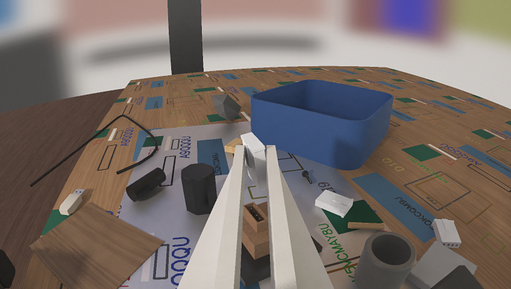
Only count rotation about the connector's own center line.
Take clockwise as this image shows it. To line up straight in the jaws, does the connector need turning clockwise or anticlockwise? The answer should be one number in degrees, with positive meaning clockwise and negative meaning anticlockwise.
20.5
